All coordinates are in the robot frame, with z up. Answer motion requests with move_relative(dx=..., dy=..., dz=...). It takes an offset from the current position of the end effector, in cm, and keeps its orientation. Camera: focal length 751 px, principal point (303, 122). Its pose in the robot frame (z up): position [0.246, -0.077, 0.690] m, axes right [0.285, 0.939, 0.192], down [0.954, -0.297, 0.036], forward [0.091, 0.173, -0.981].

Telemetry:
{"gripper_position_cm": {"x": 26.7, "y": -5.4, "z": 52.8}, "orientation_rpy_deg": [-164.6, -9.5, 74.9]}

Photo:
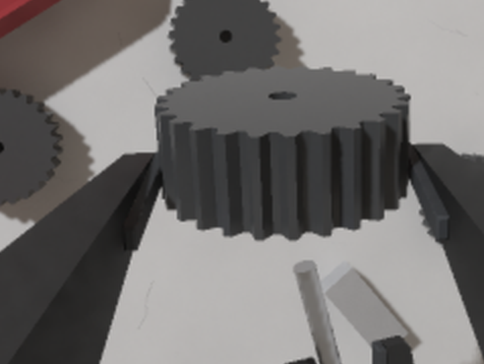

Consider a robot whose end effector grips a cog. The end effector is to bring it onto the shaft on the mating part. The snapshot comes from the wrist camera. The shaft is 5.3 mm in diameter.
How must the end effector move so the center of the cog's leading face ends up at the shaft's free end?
move_relative(dx=2.1, dy=0.0, dz=-1.2)

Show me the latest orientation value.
[-164.6, -9.5, 74.9]
